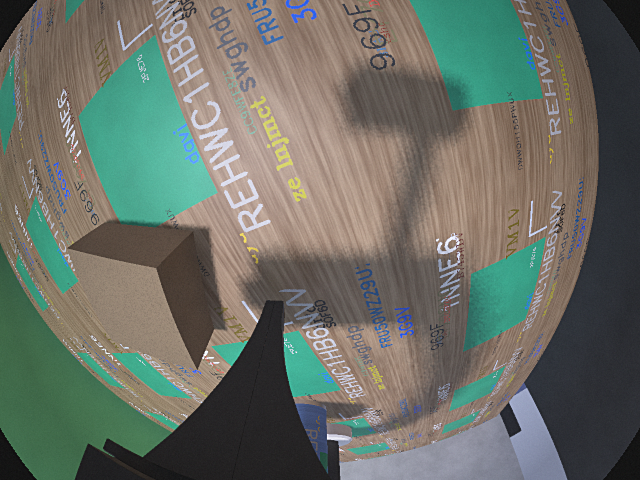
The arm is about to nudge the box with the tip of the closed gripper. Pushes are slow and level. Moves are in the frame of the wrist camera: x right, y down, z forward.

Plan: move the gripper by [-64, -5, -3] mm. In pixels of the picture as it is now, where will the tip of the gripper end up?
[180, 293]

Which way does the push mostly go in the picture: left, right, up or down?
left

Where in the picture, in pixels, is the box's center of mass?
[141, 295]

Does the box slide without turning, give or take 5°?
Yes

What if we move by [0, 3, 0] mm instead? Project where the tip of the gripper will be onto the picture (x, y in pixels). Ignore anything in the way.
[276, 310]
